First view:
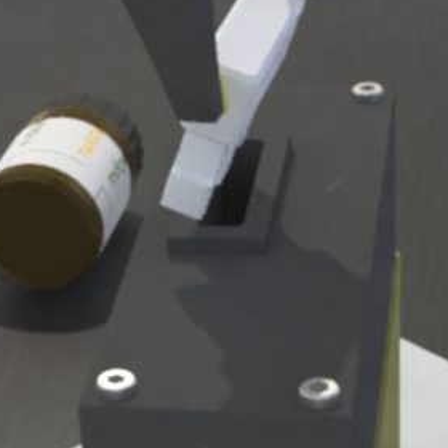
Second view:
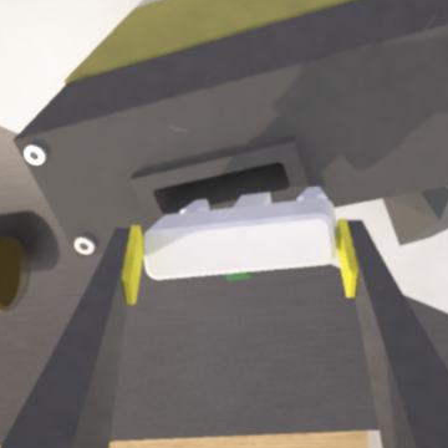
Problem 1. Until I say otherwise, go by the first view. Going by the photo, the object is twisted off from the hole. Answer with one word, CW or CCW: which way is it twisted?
CW
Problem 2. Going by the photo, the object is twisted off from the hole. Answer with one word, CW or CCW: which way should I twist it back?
CCW
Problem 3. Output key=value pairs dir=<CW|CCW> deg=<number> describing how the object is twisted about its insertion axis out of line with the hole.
dir=CW deg=6.9
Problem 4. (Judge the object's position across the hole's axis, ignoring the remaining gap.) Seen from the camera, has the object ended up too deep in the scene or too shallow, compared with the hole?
Too shallow
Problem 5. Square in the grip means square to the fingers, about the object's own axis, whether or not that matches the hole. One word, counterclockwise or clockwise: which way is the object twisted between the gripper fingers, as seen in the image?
counterclockwise
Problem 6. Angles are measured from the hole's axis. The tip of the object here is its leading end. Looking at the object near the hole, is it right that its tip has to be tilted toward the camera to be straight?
Yes
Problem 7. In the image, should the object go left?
No
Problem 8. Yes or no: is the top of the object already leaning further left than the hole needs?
no
